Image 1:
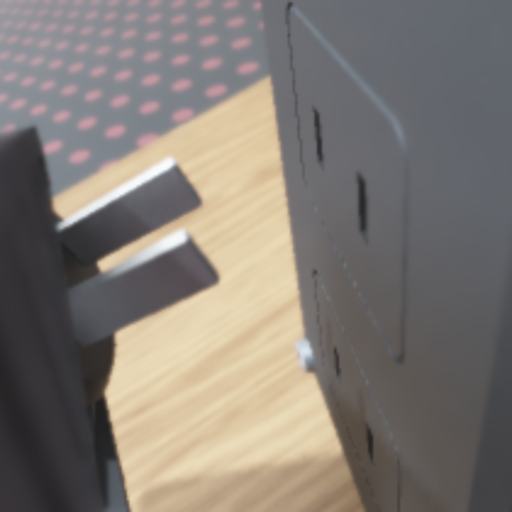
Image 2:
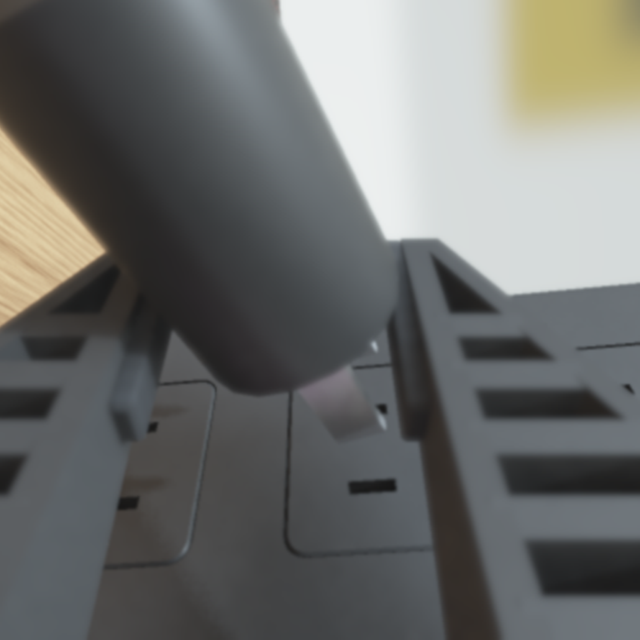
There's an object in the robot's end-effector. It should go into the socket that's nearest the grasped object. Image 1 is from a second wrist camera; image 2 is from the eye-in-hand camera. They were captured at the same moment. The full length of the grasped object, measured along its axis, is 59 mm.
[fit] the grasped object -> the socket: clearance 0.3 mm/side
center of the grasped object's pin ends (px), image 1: (196, 215)
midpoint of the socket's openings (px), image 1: (338, 170)
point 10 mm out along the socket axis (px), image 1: (232, 197)
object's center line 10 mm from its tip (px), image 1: (113, 259)
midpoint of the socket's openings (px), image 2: (368, 446)
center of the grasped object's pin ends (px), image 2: (359, 393)
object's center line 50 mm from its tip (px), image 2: (137, 50)
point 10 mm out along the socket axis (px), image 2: (363, 404)
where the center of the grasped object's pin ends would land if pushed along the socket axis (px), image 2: (366, 452)
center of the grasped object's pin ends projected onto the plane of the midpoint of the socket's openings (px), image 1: (342, 178)
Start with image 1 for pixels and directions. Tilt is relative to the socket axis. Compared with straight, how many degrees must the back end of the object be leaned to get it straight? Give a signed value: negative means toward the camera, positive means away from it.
-11°
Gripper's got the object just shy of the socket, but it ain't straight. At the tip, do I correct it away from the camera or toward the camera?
Away
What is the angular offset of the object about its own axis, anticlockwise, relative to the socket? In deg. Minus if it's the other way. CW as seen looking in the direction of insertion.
0
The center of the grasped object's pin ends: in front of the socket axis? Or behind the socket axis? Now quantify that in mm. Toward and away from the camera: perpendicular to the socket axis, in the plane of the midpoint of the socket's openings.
in front, 1 mm
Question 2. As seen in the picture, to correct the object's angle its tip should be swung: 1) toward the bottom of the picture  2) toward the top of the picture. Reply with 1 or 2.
1
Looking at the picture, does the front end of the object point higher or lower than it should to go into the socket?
higher
